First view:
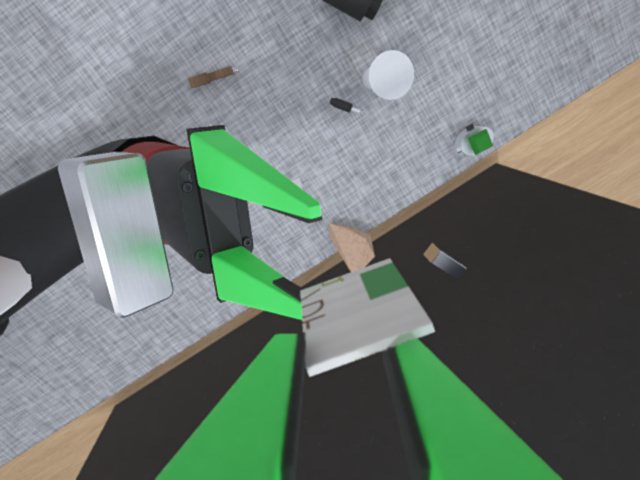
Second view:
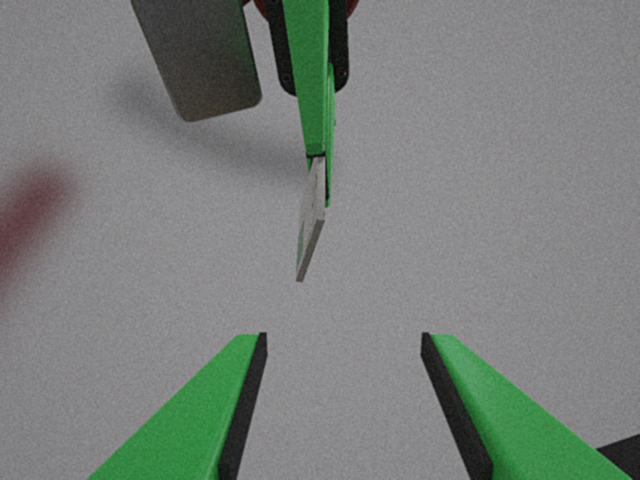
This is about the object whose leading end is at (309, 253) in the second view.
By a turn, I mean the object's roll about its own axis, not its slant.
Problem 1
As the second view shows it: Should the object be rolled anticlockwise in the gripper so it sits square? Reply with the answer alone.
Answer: Yes

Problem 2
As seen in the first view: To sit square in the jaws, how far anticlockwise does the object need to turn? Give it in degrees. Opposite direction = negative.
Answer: -19

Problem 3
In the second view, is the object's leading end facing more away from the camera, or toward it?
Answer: Toward
